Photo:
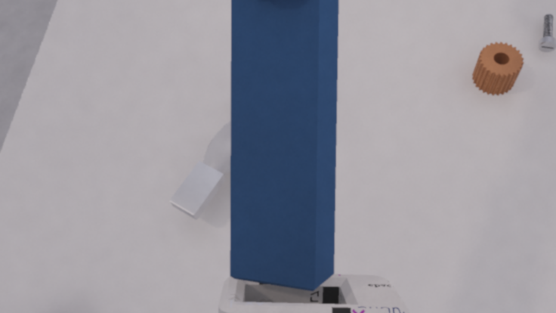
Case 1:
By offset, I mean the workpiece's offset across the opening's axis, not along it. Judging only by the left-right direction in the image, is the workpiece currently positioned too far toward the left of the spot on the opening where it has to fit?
Yes
